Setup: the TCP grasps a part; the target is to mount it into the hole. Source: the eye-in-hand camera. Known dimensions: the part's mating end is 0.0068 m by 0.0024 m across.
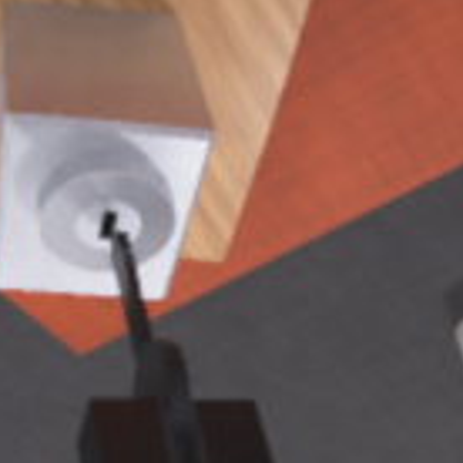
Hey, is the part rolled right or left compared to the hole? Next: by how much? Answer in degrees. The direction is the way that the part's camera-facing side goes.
Can't tell exactly from this view: somewhere between 4° left and 28° right. I'd look again from closer, or from another side.
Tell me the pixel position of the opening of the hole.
(108, 225)
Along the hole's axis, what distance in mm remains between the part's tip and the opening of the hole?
1.7 mm
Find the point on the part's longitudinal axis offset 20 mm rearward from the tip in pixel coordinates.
(136, 308)
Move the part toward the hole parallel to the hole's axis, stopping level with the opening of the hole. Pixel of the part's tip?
(115, 228)
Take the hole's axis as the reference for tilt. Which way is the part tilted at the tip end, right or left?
Left
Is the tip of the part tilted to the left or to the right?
The tip is tilted to the left.
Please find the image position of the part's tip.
(116, 234)
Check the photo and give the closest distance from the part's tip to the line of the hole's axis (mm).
1.8
